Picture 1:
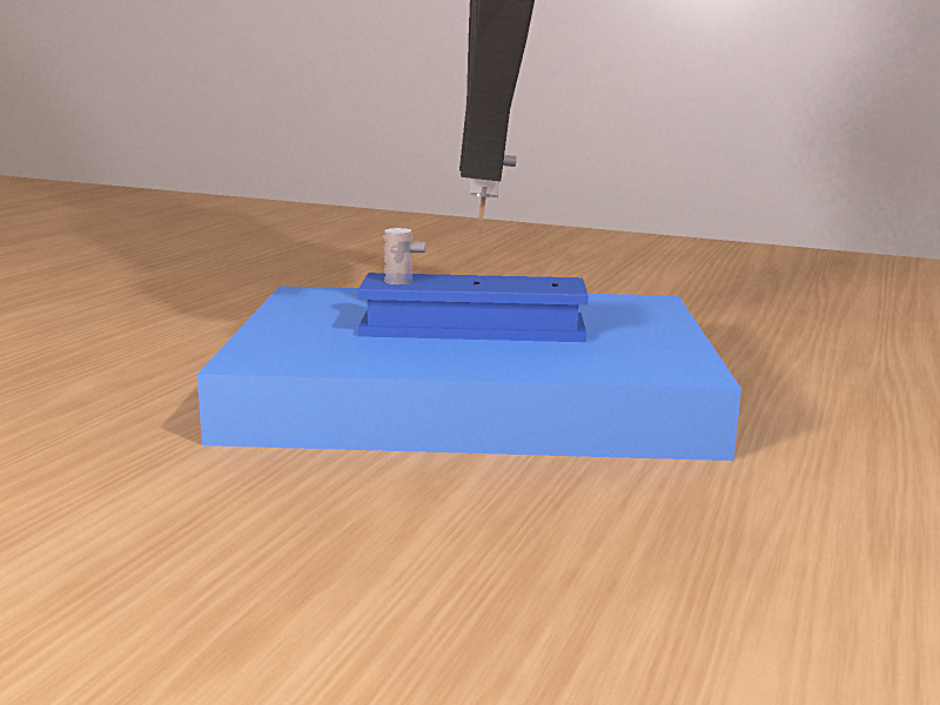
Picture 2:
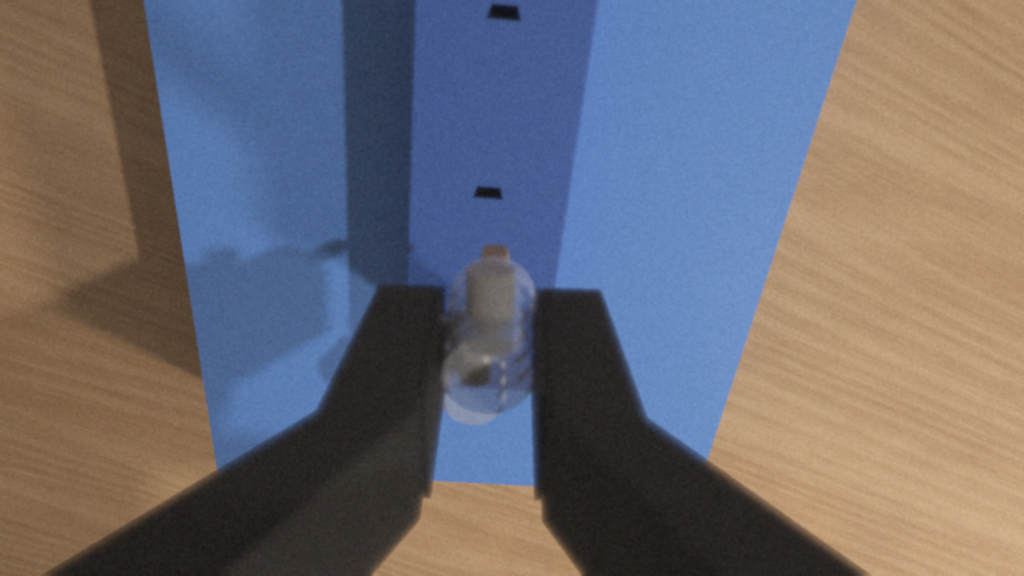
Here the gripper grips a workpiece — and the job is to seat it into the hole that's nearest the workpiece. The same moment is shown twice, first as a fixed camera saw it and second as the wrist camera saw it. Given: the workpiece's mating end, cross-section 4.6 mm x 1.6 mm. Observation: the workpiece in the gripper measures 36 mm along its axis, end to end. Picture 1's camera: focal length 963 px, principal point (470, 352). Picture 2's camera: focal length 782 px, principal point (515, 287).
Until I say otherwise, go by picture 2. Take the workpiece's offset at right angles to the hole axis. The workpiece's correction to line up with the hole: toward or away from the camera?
Away
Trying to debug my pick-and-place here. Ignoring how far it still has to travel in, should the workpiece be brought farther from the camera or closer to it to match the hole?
Farther
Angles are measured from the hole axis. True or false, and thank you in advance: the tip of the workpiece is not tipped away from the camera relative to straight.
False
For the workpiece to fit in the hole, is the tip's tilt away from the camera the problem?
Yes
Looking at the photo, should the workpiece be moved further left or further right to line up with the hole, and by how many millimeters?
Further left, 1 mm
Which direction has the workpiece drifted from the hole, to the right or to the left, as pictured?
It has drifted to the right.
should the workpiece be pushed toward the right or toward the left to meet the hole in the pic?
toward the left
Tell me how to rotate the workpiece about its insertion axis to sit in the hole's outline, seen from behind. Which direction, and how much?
Clockwise, 4 degrees
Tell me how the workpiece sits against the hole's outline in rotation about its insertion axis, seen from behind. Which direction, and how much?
Counterclockwise, 4 degrees
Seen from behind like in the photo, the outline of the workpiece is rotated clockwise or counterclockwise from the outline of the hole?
counterclockwise
